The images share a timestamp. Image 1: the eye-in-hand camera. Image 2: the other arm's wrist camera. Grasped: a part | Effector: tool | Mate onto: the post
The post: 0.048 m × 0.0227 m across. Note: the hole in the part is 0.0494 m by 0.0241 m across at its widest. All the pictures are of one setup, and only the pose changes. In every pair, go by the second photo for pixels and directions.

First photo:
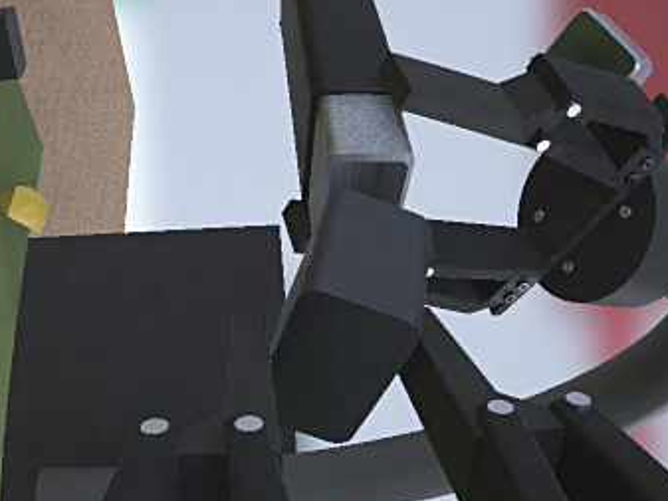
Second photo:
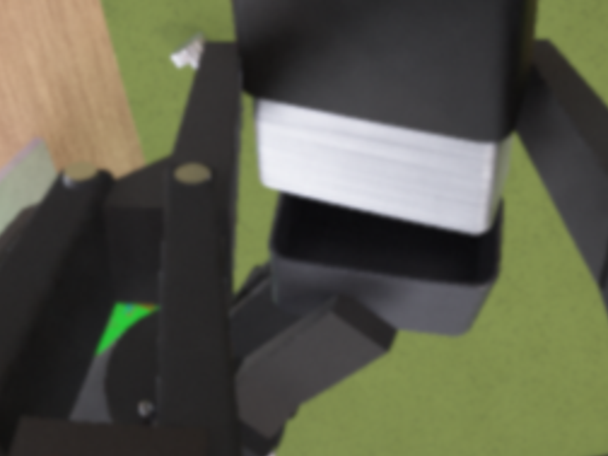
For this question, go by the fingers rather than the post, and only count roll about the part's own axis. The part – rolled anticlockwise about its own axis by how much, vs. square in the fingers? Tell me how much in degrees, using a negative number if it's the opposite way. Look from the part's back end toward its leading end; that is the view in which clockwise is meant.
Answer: -13
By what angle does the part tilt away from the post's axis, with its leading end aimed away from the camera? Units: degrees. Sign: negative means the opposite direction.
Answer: -19

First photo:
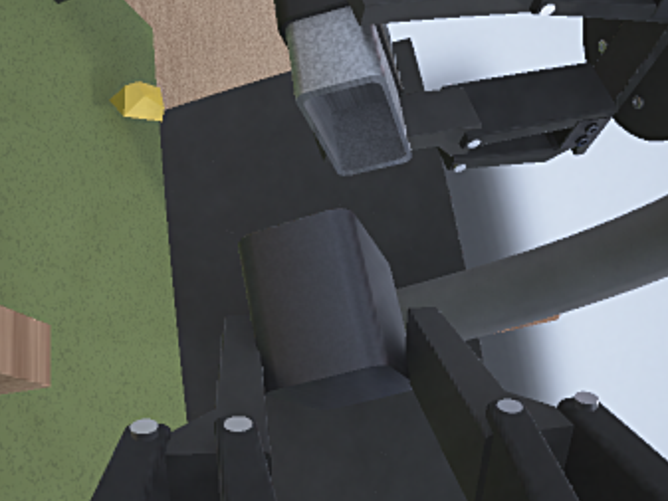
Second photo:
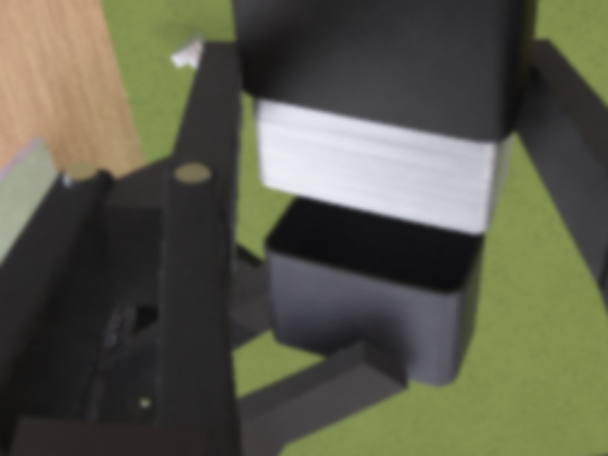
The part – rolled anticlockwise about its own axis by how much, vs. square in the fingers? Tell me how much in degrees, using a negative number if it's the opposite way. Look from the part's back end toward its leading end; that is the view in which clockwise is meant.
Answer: 22
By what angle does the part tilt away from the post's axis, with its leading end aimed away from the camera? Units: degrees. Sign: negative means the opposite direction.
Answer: 4
